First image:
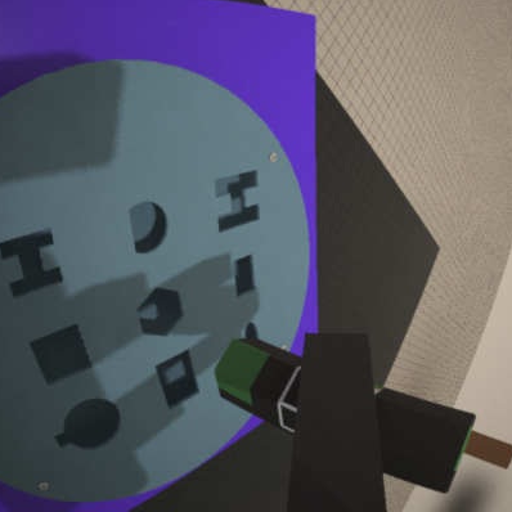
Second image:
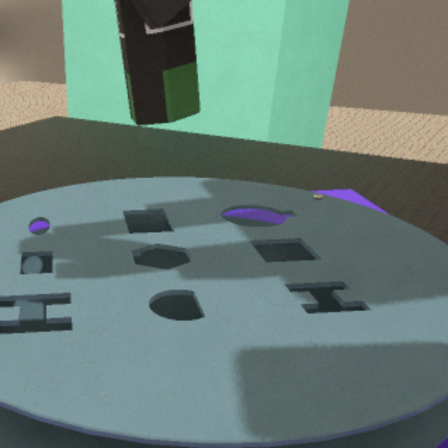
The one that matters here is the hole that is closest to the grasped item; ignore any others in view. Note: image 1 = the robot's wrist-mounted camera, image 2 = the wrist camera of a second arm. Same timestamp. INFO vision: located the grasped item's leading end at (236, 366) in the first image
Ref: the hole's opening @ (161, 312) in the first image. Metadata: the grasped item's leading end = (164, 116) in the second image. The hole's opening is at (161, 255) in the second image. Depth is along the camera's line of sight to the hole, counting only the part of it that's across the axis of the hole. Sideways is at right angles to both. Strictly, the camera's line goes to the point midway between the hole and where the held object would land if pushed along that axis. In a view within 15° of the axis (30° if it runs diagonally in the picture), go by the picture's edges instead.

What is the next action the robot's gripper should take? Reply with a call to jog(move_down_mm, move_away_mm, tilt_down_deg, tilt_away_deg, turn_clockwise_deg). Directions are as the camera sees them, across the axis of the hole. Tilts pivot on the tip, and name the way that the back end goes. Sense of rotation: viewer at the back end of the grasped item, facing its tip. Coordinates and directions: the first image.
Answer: jog(0.8, -0.1, 7, -6, 2)
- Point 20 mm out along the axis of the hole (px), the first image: (188, 334)
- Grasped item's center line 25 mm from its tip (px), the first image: (304, 397)
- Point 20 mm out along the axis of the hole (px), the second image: (163, 199)
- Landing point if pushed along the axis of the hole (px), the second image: (159, 256)
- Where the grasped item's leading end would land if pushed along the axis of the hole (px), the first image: (162, 311)
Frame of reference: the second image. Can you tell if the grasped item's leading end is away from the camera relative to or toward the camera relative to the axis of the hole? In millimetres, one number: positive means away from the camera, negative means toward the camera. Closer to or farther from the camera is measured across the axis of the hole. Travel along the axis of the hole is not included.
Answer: -0.5
